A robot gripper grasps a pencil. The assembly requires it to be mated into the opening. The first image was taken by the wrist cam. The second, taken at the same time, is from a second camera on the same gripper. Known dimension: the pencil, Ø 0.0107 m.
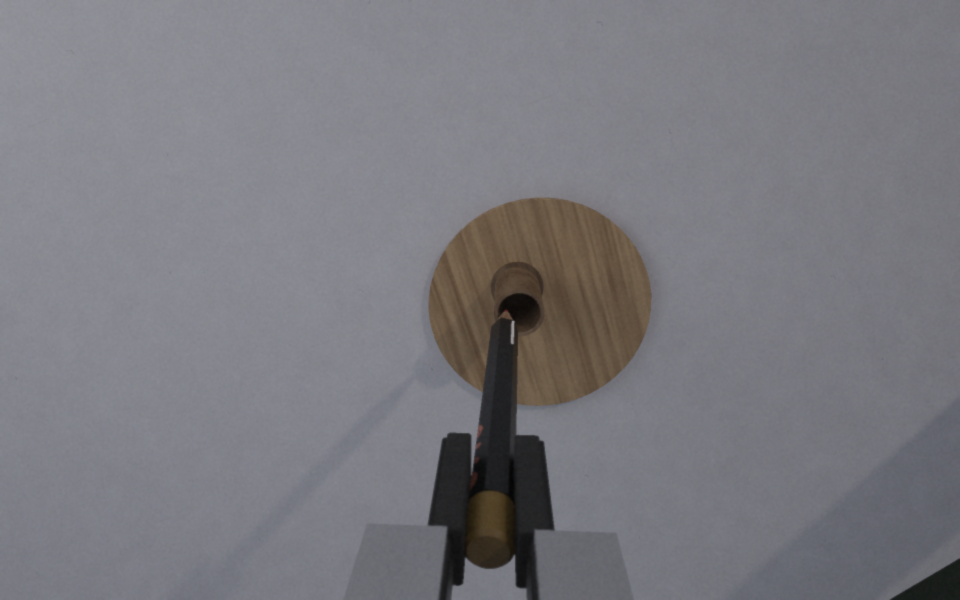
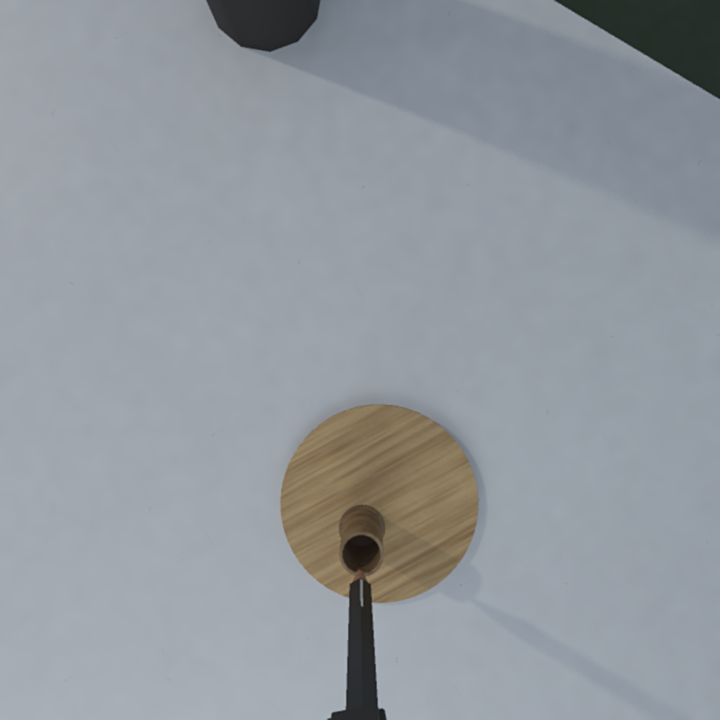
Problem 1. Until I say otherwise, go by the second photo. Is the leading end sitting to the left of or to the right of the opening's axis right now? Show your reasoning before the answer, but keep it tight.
Leading end at (359, 568), opening at (361, 554)
Gap along the axis ≈ 2.1 mm
Pushed straight in, it lands at (359, 566)
Its miss has a component of 1.6 px to the left
Scale that way ≈ 2.11 px/mm
Offset = 1.6 / 2.11 = 0.8 mm
Final answer: Left

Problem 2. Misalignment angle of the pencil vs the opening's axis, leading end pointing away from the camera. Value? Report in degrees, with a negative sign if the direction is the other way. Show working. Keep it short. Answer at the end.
If it were straight, the pencil would be seen about 24° from end-on
It's seen about 26° from end-on
Its tail end leans 26 - 24 = 2° further from the camera, so its leading end points nearer to the camera
Final answer: -2

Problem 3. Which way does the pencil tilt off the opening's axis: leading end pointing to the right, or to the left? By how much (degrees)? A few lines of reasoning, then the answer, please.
Leading end at (359, 568)
50 mm back along its center line: (360, 635)
If it were straight, that would be at (358, 631)
The difference has a component of 2.3 px to the right
At about 2.76 px/mm, that's 2.3 / 2.76 = 0.8 mm
Its tail end leans asin(0.8 / 50) = 1° that way, so its leading end points to the left
Final answer: Left, 1 degree

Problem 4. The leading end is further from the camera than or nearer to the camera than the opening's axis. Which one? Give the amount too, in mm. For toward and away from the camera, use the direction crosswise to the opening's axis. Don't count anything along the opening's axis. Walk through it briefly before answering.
The second photo: leading end at (359, 568), opening at (361, 554)
The first photo: leading end at (506, 310), opening at (519, 313)
Let g be the gap along the axis, d the offset away from the second photo's camera, and s the offset to the right in the second photo
s ≈ -0.8 mm
In the second photo it looks 6.2 mm out along the axis: 0.39 g + 0.92 d = 6.2
In the first photo it looks -1.6 mm out along the axis: 0.38 g - 0.29 d + 0.88 s = -1.6
Solving: g = 2.1 mm, d = 5.8 mm
Final answer: Further, 5.8 mm

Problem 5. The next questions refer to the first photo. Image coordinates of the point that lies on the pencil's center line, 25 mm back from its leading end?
(504, 336)

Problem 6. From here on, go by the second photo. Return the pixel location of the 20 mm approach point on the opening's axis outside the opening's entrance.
(361, 573)

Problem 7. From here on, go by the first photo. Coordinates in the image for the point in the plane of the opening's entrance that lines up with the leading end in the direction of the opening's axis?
(506, 309)
